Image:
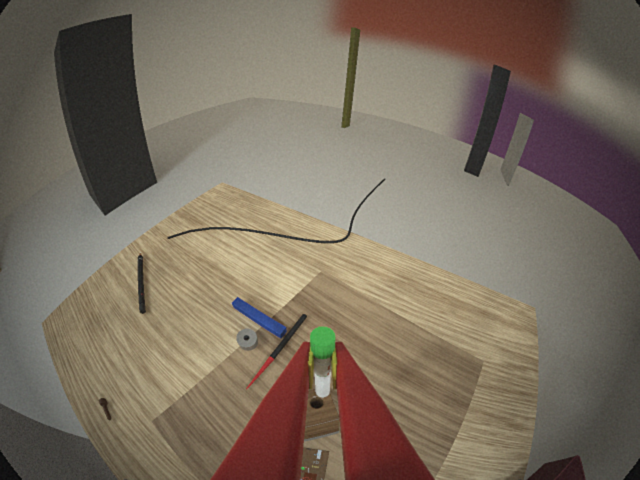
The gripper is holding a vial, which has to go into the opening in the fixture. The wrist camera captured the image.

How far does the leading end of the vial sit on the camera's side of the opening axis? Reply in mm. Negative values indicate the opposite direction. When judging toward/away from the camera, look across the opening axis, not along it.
11.1

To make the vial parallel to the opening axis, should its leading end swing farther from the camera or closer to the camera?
Closer

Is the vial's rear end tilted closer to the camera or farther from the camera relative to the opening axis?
Closer
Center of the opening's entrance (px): (316, 402)
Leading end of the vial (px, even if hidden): (322, 391)
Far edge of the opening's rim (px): (316, 396)
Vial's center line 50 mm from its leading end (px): (322, 363)
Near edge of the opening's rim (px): (317, 407)
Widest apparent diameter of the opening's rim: 14 px
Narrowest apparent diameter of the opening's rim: 11 px
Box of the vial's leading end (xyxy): [316, 386, 328, 397]
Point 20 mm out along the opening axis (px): (316, 393)
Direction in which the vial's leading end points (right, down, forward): [0.00, 0.87, 0.50]
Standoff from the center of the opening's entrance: 42.5 mm
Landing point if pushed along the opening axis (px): (323, 411)
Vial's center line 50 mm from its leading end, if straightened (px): (321, 356)
